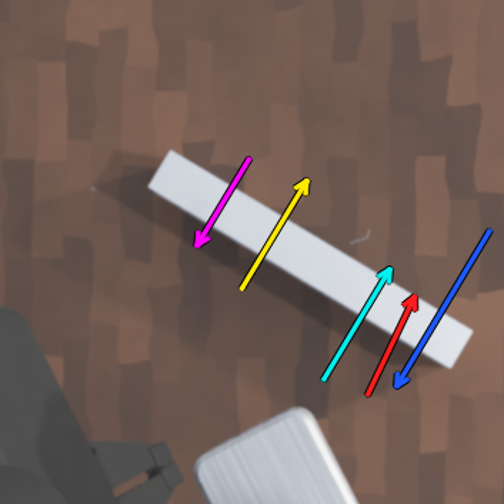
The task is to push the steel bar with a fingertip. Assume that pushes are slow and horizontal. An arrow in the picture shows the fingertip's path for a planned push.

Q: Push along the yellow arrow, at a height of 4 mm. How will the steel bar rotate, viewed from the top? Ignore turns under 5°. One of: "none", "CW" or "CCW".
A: CW
